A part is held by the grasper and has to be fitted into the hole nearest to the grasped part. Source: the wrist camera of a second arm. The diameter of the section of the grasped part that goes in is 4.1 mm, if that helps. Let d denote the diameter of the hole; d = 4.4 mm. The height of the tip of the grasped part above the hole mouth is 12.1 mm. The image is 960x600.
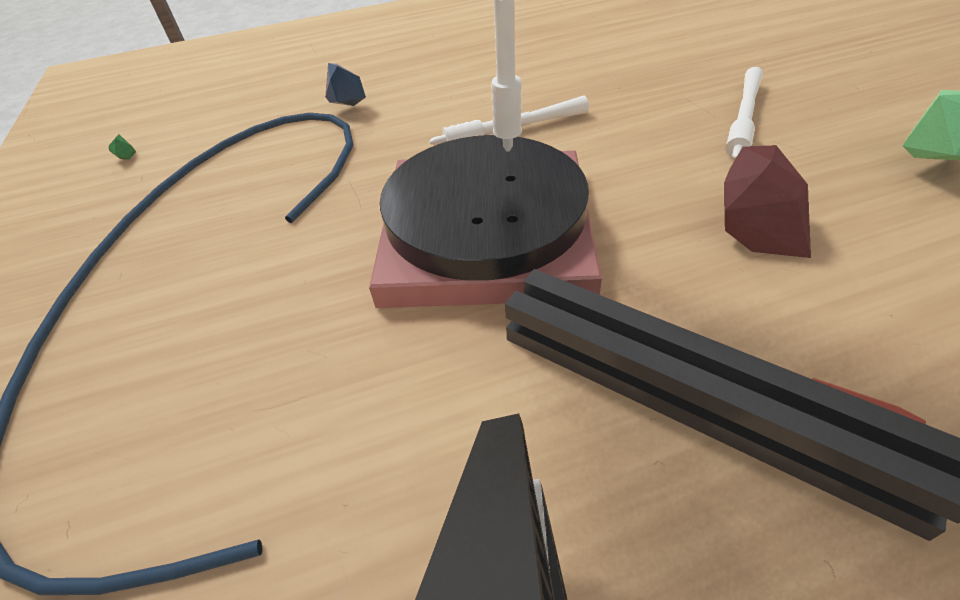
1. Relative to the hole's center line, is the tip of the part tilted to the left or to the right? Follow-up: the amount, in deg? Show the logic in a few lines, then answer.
Tip at (508, 150)
50 mm back along its center line: (504, 22)
If it were straight, that would be at (503, 20)
The difference has a component of 1.5 px to the right
At about 2.95 px/mm, that's 1.5 / 2.95 = 0.5 mm
Its upper end leans asin(0.5 / 50) = 1° that way, so its tip points to the left
So: Left, 1 degree
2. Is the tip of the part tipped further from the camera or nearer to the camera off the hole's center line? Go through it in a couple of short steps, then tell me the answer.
Tip at (508, 150)
50 mm back along its center line: (504, 22)
If it were straight, that would be at (503, 20)
The difference has a component of 2.1 px nearer to the camera
At about 1.1 px/mm, that's 2.1 / 1.1 = 1.9 mm
Its upper end leans asin(1.9 / 50) = 2° that way, so its tip points further from the camera
So: Further
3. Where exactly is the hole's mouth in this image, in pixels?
(510, 178)
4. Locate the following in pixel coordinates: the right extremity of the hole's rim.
(515, 178)
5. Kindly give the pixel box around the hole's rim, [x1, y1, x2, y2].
[505, 175, 515, 181]
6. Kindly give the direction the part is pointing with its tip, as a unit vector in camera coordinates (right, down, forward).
[0.06, 0.65, 0.76]
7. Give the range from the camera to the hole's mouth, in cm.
22.9 cm
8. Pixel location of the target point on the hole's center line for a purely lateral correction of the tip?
(509, 153)
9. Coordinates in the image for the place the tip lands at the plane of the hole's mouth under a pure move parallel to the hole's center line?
(508, 175)
